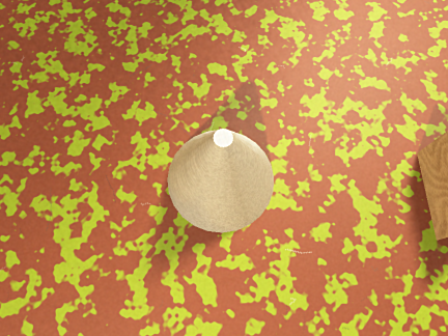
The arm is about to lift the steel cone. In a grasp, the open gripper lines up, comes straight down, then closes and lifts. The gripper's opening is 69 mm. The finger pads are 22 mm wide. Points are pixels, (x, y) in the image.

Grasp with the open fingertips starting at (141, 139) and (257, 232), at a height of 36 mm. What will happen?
It slips out of the fingers as they lift.
